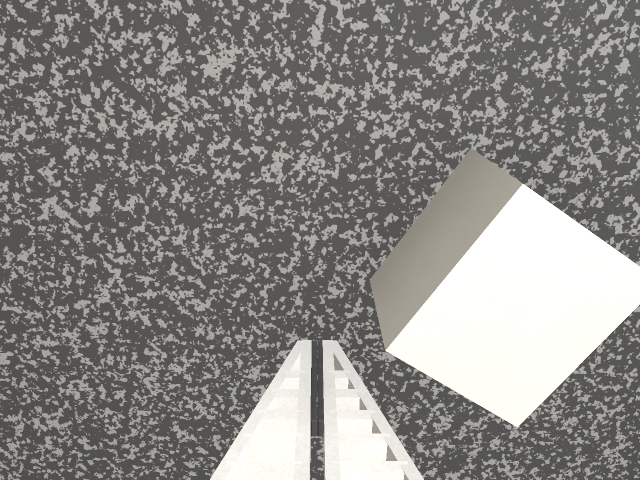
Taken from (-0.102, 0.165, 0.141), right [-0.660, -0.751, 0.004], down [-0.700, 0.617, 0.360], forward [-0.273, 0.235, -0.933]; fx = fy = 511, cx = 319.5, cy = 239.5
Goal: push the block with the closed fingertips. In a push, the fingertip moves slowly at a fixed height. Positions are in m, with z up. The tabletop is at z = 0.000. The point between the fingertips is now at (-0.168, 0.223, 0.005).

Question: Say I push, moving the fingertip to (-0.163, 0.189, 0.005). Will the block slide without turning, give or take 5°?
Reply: No
